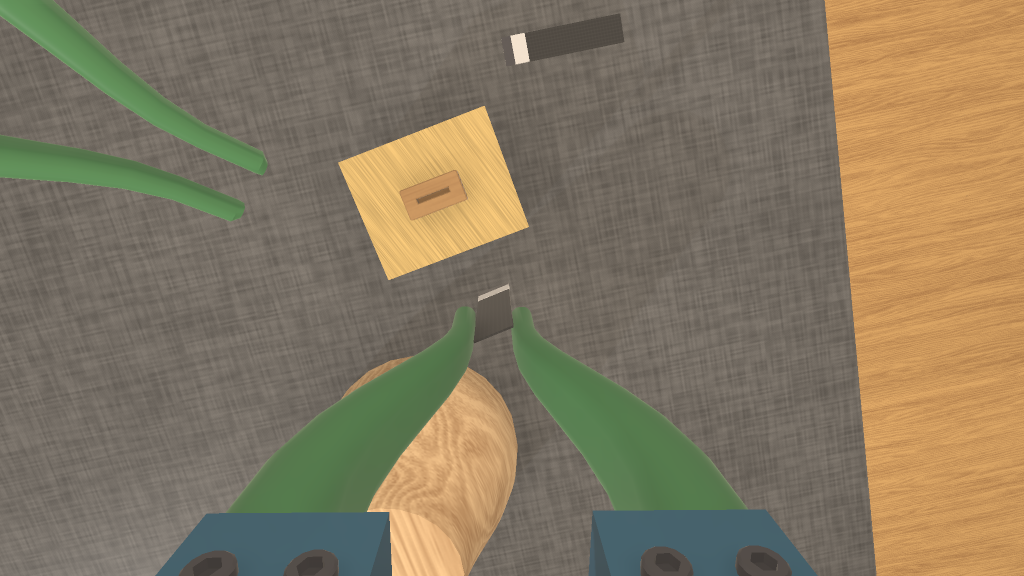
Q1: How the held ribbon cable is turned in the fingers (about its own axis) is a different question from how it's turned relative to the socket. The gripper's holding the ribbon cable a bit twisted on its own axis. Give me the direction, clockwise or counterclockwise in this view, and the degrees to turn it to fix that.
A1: Clockwise, 23.4°
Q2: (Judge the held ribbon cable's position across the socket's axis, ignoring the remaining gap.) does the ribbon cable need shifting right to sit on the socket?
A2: no
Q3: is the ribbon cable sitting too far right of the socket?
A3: yes
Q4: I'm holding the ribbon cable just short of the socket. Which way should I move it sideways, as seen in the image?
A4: Left.
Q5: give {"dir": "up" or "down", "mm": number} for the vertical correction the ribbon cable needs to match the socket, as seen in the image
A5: {"dir": "up", "mm": 33.1}
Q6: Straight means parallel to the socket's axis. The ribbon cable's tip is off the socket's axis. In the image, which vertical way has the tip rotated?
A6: Up
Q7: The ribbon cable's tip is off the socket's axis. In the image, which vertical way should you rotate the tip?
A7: Down
